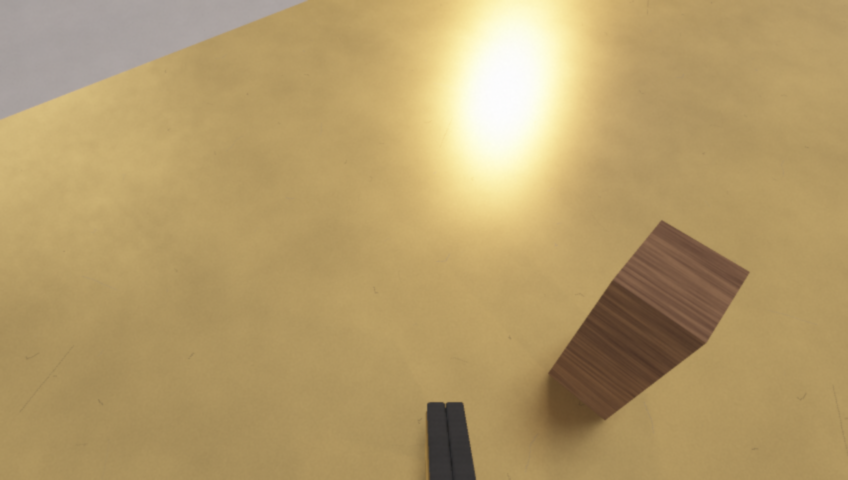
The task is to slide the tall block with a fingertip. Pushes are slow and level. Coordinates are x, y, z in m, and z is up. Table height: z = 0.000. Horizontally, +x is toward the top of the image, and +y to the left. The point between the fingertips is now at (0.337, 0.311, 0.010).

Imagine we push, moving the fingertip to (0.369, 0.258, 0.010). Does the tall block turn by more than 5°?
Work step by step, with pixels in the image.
The push goes from (444, 432) to (580, 344).
In the image, it goes mostly right.
The center of mass is at (629, 332). Projected to the push's height, it's at (603, 361).
The push's line passes above the center of mass.
Pushing right, above the center of mass, turns it clockwise.
Answer: Yes.
